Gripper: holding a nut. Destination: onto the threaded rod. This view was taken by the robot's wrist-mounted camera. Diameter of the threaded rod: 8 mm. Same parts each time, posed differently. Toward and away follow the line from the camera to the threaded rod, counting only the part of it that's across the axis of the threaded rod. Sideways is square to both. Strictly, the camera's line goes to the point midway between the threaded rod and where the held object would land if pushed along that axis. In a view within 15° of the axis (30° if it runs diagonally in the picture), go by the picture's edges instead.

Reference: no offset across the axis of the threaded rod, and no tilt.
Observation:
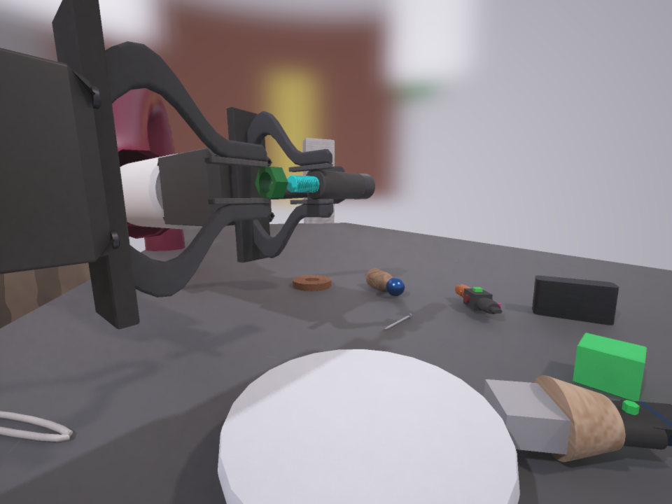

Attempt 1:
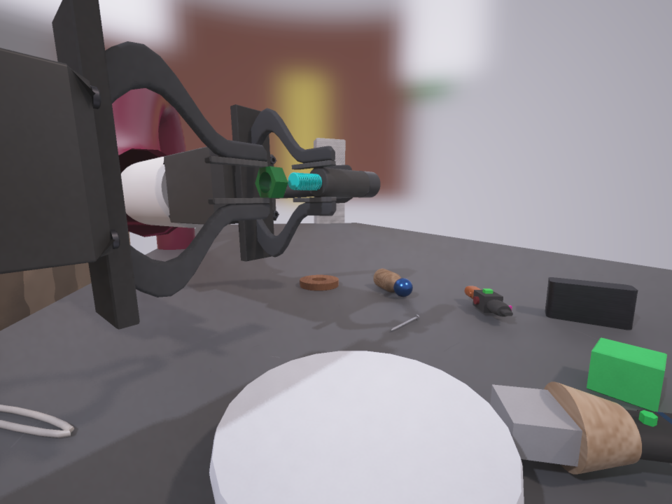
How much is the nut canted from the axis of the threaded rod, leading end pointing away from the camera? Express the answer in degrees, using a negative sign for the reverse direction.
1
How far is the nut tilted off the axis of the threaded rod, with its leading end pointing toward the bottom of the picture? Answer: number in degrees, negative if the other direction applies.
1
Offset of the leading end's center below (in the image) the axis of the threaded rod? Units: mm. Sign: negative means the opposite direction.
1.2
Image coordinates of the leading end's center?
(277, 183)
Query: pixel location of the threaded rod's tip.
(292, 181)
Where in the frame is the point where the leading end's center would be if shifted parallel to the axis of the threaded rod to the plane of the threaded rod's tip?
(290, 183)
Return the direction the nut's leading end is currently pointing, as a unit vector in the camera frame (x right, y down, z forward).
[0.66, -0.11, 0.74]

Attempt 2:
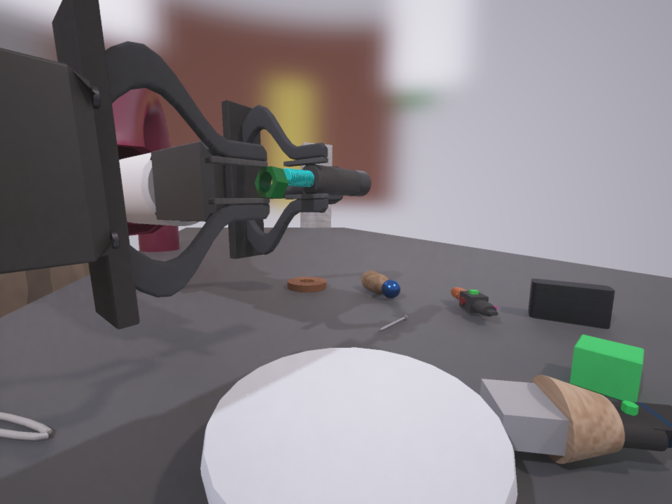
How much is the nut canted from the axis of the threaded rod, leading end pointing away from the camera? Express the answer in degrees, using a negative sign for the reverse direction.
1
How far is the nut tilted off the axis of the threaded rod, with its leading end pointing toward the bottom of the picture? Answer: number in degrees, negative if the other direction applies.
5
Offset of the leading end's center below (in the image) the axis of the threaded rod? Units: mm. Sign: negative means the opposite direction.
3.6
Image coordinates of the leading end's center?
(277, 184)
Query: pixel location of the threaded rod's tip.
(285, 176)
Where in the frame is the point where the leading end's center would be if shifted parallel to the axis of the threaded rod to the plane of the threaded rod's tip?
(285, 184)
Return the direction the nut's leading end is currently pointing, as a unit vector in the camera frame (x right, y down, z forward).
[0.61, -0.04, 0.79]

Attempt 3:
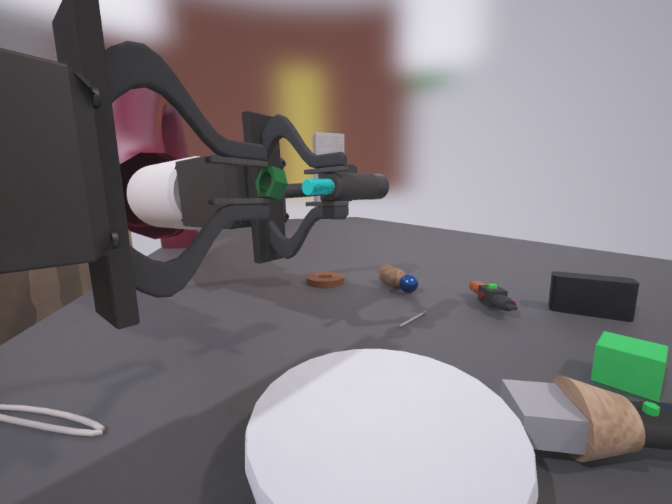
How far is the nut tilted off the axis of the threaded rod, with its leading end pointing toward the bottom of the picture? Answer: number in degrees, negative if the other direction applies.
13
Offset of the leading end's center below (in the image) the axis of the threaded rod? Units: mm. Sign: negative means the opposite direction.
-0.8
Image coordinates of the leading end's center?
(277, 185)
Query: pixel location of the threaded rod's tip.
(307, 187)
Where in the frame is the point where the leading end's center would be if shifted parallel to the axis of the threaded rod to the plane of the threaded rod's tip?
(302, 185)
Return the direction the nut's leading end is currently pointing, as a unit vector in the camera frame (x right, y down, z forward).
[0.66, 0.07, 0.75]

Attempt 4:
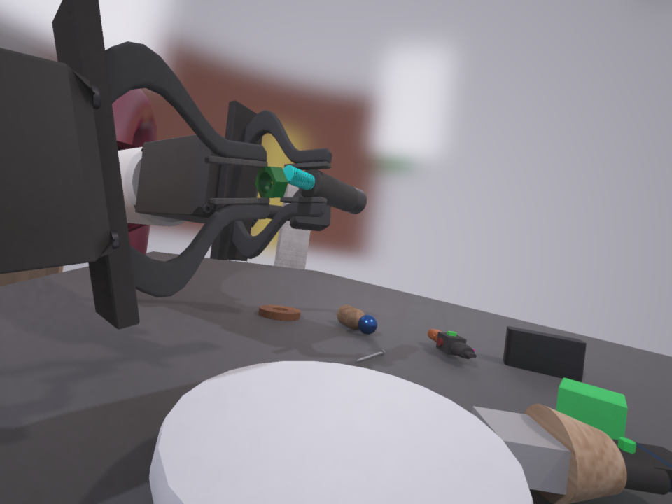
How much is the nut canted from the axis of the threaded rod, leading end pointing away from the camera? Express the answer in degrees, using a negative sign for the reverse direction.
-1
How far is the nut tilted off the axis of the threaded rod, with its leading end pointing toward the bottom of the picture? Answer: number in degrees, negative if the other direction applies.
-14
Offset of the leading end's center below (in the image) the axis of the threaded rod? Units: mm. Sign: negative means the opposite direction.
5.3
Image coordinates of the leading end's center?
(277, 183)
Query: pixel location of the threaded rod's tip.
(287, 173)
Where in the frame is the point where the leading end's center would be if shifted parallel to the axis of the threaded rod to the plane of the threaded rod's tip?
(281, 184)
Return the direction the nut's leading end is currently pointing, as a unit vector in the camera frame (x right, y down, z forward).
[0.64, -0.14, 0.75]

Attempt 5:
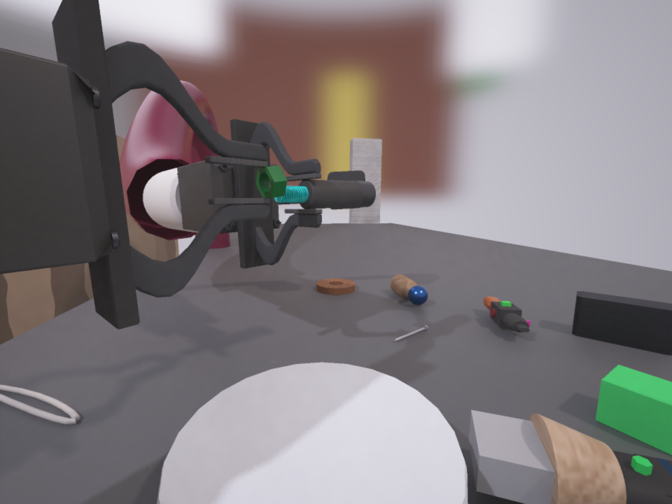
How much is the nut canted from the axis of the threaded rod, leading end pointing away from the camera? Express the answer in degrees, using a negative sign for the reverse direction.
4
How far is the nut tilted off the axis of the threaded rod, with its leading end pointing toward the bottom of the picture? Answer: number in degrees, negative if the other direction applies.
-7
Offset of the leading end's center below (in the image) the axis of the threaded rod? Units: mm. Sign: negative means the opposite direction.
-5.7
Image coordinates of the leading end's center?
(278, 181)
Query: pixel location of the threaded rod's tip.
(277, 194)
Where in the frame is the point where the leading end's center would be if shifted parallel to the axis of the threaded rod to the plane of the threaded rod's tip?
(284, 181)
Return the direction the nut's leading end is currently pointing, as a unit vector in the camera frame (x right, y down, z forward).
[0.71, -0.25, 0.66]

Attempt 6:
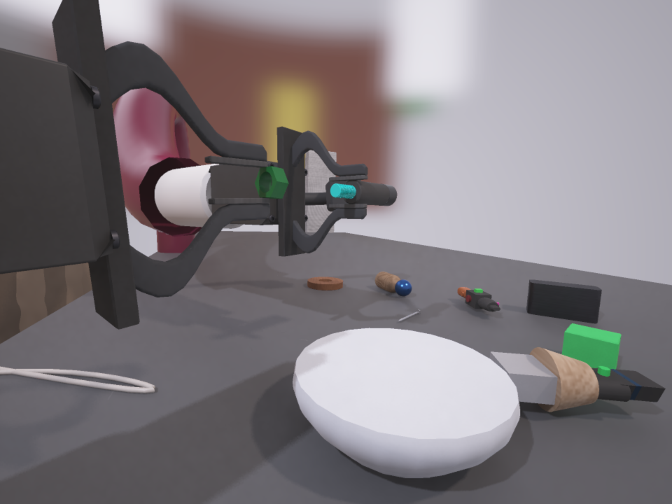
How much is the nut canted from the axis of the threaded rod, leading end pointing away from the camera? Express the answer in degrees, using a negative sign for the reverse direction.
1
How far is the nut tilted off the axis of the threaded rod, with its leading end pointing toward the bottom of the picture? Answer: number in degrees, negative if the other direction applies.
3
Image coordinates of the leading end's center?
(277, 184)
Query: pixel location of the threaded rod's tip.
(335, 190)
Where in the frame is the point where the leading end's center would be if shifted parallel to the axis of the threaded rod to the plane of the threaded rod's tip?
(342, 190)
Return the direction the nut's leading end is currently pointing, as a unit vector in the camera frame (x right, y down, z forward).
[0.62, -0.04, 0.78]

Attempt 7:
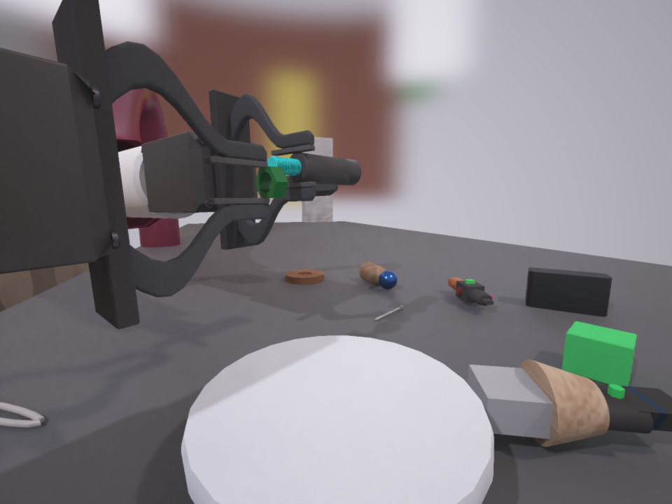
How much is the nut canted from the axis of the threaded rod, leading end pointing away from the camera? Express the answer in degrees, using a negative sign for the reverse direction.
0
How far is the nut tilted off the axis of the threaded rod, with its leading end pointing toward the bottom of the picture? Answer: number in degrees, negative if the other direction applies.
0
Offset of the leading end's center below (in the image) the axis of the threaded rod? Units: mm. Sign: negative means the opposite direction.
7.6
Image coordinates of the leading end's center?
(277, 183)
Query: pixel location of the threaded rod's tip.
(271, 165)
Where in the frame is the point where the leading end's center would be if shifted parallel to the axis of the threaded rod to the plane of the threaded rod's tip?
(279, 183)
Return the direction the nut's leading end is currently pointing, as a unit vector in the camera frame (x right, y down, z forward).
[0.64, -0.14, 0.75]
